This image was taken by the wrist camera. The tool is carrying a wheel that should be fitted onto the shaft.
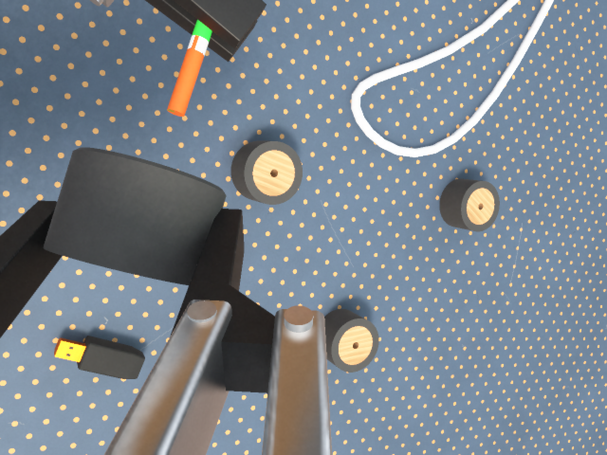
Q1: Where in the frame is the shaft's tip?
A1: [175, 112]
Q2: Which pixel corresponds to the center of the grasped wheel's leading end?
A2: [153, 172]
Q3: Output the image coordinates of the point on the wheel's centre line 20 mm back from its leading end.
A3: [127, 261]
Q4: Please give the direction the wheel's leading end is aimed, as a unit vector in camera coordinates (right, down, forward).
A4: [0.25, -0.96, 0.10]
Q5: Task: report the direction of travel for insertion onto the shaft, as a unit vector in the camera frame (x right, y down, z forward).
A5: [0.28, -0.95, 0.13]
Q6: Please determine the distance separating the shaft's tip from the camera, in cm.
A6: 12.8 cm
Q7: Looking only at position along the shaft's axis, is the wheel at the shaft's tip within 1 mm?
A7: No
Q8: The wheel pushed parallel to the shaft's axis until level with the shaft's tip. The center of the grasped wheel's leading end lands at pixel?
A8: [173, 110]
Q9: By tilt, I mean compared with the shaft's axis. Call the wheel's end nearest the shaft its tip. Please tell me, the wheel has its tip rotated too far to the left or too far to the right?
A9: Too far to the left.
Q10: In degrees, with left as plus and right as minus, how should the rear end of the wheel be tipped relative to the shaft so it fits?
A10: +2°
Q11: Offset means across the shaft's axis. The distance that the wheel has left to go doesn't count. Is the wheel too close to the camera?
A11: Yes.
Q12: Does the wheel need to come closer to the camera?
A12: No.
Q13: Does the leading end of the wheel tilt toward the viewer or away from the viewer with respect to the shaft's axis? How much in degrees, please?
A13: Toward, 1°
